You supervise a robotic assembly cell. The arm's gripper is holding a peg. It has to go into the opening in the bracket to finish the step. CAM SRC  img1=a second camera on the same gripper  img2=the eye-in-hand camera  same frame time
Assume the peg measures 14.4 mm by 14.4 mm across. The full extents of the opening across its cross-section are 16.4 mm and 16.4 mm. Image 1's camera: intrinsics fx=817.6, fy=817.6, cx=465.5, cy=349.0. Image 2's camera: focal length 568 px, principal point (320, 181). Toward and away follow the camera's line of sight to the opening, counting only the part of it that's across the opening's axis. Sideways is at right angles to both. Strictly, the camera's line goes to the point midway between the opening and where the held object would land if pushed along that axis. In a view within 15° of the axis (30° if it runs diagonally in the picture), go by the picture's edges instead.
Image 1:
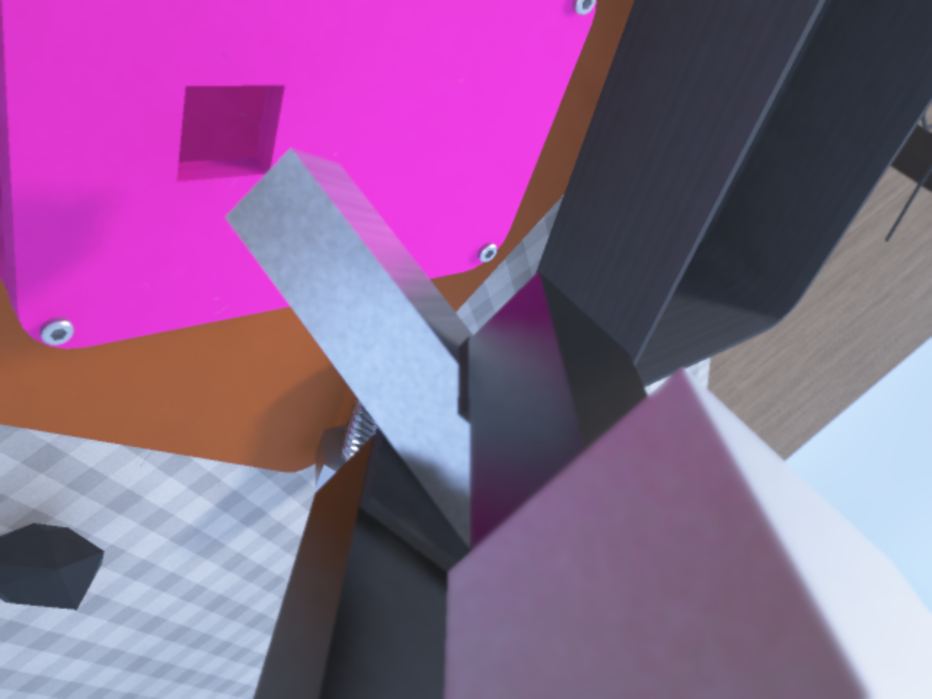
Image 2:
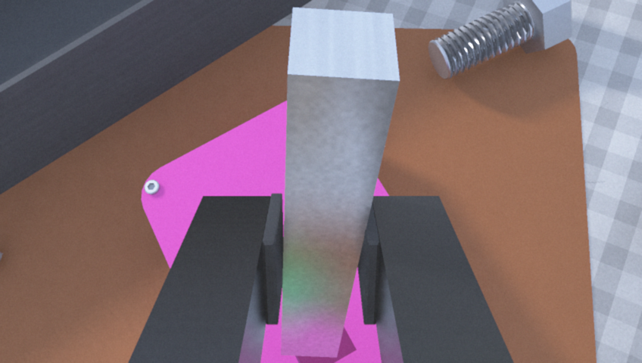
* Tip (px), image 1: (284, 189)
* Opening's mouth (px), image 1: (230, 133)
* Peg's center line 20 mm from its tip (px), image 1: (362, 291)
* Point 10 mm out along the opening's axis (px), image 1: (259, 167)
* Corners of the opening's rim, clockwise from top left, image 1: (185, 86), (285, 85), (269, 173), (176, 181)
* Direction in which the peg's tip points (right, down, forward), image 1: [-0.60, -0.78, 0.17]
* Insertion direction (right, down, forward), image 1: [-0.58, -0.65, 0.49]
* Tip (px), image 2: (309, 329)
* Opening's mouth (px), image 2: (318, 338)
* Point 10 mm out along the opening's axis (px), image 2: (314, 335)
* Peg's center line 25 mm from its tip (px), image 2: (315, 284)
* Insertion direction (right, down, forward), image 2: [0.10, 0.35, 0.93]
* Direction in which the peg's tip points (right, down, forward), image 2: [-0.06, 0.62, 0.78]
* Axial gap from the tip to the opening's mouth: 16.6 mm
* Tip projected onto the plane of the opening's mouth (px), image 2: (316, 335)
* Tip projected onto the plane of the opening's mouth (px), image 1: (235, 132)
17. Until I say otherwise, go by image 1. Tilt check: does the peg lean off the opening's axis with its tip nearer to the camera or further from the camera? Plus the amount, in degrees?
20° nearer
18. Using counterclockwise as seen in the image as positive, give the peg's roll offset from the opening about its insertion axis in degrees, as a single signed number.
-29
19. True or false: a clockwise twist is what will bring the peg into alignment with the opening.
False
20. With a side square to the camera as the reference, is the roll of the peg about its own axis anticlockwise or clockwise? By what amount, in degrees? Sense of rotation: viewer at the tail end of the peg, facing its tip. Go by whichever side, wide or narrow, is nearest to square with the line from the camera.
21° anticlockwise
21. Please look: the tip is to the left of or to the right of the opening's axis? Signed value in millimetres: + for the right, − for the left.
0.7
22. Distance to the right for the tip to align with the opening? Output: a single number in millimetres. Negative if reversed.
-0.7
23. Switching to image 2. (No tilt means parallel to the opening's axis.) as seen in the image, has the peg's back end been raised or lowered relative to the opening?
it's been raised.
